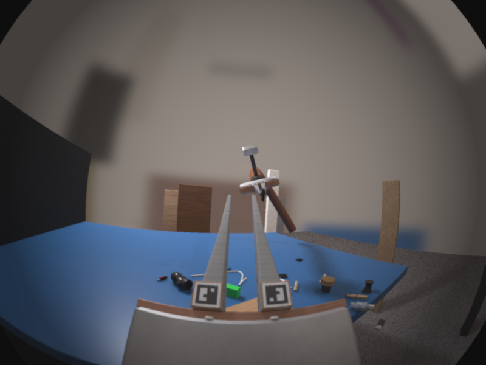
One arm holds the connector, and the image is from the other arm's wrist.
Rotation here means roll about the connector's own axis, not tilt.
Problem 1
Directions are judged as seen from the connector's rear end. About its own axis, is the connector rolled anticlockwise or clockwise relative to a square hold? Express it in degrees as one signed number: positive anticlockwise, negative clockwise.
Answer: 17

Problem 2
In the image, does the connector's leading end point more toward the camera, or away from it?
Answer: Toward
